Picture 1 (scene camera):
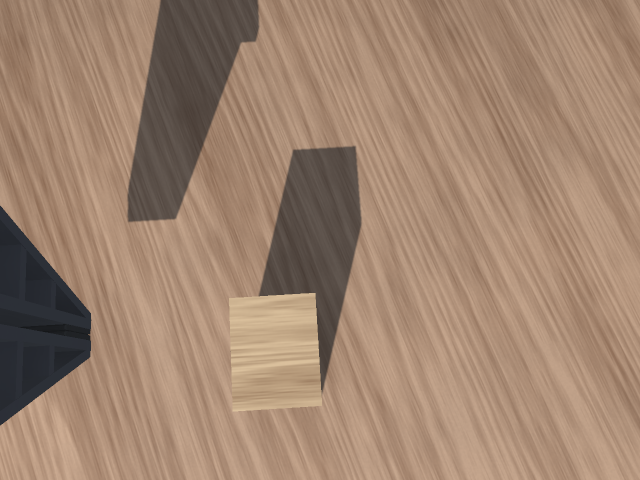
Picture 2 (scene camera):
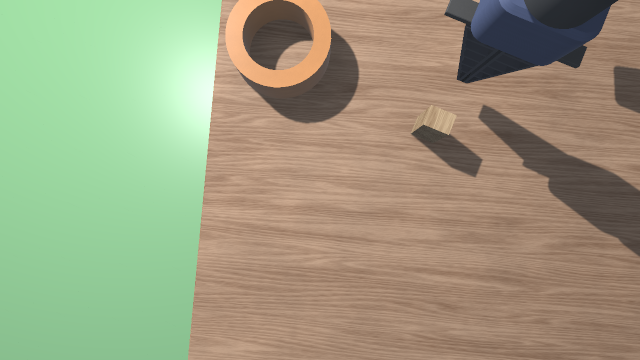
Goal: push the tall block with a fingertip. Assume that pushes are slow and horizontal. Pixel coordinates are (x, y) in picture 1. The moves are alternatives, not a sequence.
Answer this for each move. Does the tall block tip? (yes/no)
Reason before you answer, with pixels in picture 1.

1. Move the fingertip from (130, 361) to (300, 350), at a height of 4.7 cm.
Center of mass: (281, 355)
The push is 4.7 cm up, and the edge of the base is 1.1 cm past the center of mass.
Tipping takes table friction over about 0.2, and most tables have more.
Answer: yes

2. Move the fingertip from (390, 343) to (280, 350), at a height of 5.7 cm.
Center of mass: (281, 355)
The push is 5.7 cm up, and the edge of the base is 1.1 cm past the center of mass.
Tipping takes table friction over about 0.2, and most tables have more.
Answer: yes
